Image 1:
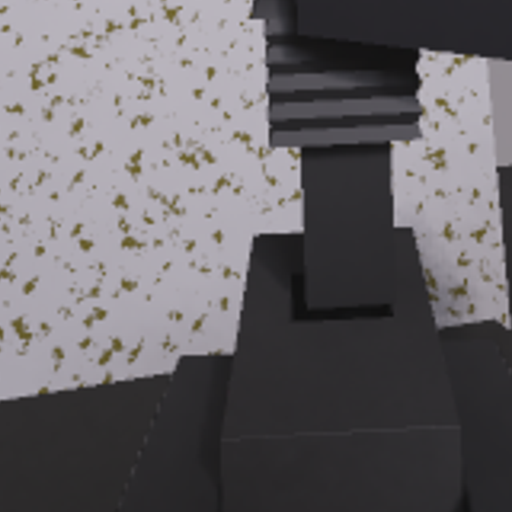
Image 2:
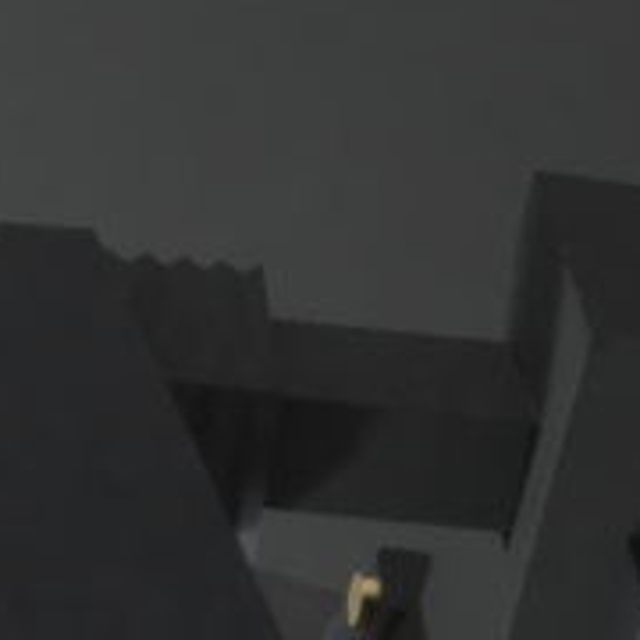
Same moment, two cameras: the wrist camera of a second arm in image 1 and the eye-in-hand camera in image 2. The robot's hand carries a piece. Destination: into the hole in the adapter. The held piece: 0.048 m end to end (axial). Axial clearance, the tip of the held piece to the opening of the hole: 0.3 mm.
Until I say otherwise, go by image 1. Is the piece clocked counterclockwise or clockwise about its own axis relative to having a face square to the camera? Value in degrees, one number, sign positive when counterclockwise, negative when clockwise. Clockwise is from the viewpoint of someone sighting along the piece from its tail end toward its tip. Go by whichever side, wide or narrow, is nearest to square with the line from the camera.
2
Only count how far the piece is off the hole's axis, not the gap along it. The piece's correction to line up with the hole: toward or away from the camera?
Toward
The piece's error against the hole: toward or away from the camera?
Away
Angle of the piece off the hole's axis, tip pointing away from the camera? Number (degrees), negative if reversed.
3
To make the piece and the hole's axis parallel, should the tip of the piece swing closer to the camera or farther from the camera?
closer
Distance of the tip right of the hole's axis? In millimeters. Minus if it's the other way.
1.0
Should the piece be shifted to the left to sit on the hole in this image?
Yes
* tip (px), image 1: (349, 284)
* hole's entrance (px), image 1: (340, 294)
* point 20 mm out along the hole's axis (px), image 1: (333, 108)
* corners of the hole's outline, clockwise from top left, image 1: (291, 274), (386, 269), (393, 317), (288, 322)
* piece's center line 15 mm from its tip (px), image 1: (344, 149)
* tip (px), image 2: (512, 436)
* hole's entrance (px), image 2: (509, 444)
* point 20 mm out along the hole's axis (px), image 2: (237, 405)
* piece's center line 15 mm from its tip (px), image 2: (304, 415)
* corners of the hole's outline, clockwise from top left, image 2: (513, 338), (540, 430), (506, 554), (481, 456)
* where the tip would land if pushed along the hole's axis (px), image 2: (516, 436)
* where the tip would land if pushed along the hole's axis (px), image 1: (349, 287)
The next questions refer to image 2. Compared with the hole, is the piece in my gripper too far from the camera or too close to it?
It's too close to the camera.
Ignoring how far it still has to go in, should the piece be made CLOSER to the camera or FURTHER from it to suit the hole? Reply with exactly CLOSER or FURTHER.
FURTHER
